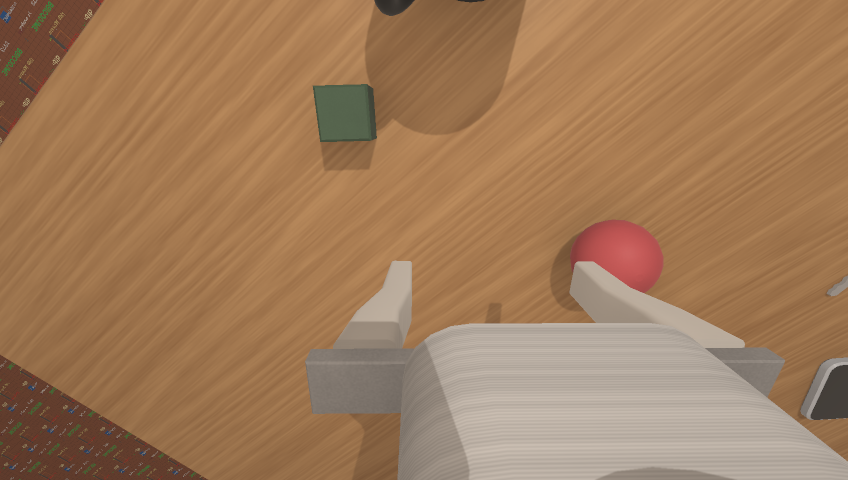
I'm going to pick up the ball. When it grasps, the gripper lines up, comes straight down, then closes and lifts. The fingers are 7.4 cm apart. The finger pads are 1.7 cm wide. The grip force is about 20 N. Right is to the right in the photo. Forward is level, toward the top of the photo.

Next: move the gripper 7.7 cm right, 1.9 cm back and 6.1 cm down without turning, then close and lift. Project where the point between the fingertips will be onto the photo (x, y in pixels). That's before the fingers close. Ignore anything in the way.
(586, 259)

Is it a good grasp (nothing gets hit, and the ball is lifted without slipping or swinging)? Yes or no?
No

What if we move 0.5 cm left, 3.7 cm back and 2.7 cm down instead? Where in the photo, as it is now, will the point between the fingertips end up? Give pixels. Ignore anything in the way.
(468, 314)

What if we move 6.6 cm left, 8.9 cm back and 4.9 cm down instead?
(373, 362)
